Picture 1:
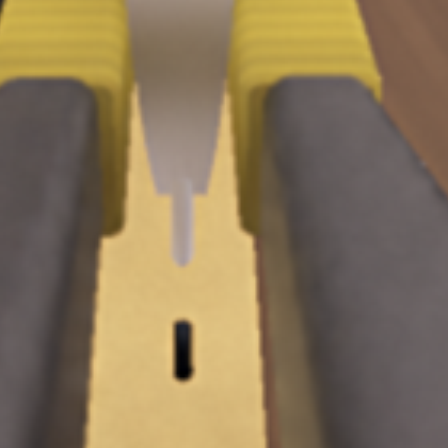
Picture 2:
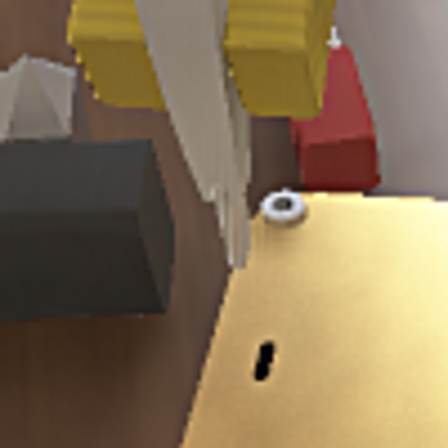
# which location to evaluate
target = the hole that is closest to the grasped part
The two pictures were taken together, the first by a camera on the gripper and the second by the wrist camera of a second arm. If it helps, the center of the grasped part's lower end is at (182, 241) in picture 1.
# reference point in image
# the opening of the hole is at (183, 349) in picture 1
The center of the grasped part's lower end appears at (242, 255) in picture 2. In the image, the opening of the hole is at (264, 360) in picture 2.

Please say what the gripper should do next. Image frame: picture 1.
It's lined up and straight, so push it straight in.
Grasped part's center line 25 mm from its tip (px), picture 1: (180, 60)
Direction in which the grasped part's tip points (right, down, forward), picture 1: [0.01, 0.73, 0.68]
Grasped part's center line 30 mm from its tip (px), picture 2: (198, 48)
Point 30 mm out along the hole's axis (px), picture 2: (228, 191)
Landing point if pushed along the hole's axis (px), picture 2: (264, 360)
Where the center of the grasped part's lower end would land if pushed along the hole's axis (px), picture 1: (183, 349)

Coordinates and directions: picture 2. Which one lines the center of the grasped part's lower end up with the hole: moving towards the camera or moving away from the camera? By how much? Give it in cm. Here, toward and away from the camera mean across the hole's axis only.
0.0 cm
